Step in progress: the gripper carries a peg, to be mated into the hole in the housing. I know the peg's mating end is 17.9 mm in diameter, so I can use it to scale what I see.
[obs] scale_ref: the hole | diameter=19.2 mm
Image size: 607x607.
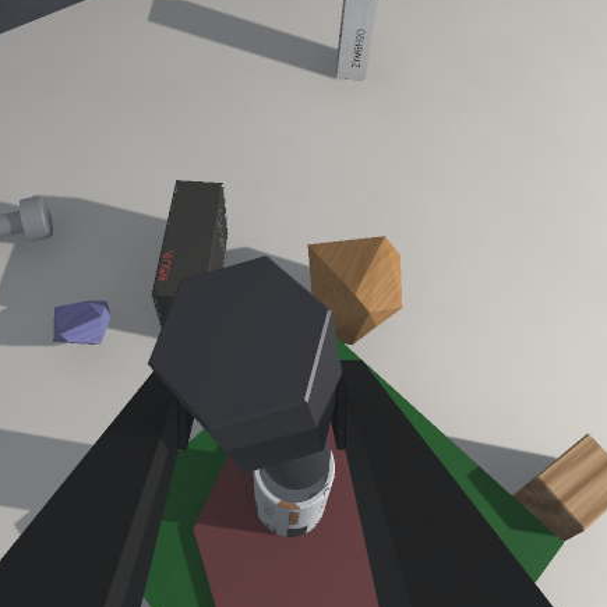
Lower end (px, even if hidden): [297, 454]
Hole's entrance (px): [293, 465]
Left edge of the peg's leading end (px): [271, 451]
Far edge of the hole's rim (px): [298, 430]
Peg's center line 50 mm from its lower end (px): [267, 394]
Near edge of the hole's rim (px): [289, 502]
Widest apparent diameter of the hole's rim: 73 px
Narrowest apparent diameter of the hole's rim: 70 px
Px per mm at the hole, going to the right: 3.7
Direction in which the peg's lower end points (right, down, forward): [0.16, 0.53, 0.83]
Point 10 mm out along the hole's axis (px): [295, 454]
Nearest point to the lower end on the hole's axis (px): [295, 456]
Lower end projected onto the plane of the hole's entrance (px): [295, 464]
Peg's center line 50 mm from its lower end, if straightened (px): [306, 378]
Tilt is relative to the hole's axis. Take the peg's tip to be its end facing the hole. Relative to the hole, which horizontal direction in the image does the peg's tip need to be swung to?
Left
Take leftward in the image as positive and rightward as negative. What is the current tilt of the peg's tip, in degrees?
-8°
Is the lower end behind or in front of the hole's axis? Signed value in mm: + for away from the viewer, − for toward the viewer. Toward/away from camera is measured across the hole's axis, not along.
0.4
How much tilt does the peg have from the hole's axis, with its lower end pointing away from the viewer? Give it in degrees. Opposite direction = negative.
5
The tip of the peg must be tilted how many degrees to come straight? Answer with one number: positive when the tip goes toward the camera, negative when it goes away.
+5°
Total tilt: 10 degrees
